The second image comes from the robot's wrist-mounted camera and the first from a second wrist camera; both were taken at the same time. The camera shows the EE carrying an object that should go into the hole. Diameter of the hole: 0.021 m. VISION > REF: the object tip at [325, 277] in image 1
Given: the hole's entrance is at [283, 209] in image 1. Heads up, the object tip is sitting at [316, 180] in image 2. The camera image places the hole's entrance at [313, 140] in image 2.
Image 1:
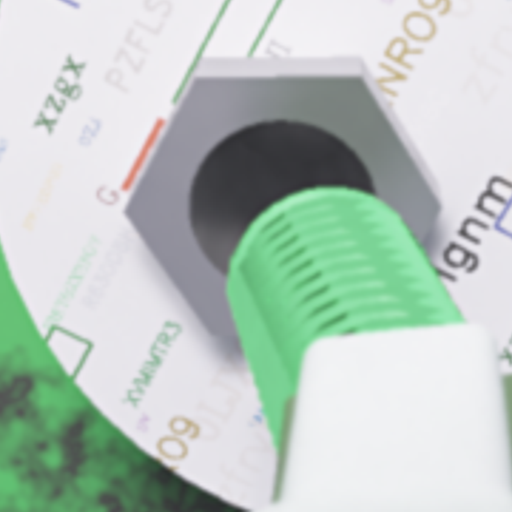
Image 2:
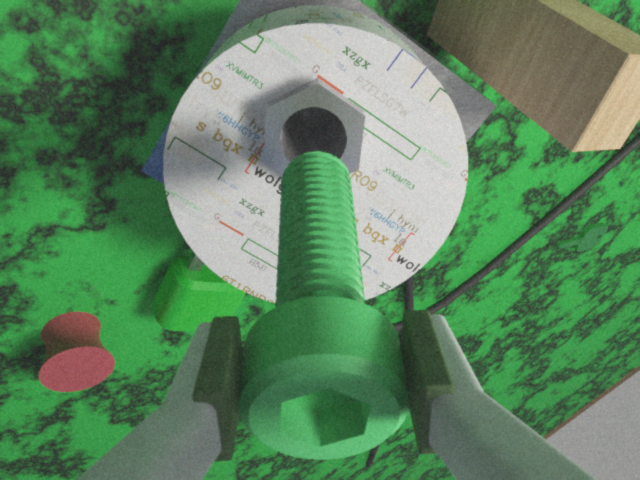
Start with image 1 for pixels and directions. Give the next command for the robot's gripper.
Tilt the object's rear end 10 deg left and 2 deg away from the camera, pivoting on its tip. Move the object 5 mm left and 1 mm away from the camera. Then push it straight in.
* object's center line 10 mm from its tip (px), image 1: [343, 317]
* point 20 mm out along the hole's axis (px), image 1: [277, 284]
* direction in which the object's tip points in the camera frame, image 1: [-0.23, -0.42, 0.88]
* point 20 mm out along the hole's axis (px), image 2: [314, 162]
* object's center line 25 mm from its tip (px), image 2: [318, 234]
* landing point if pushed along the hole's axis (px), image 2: [315, 154]
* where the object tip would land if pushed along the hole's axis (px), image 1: [327, 201]
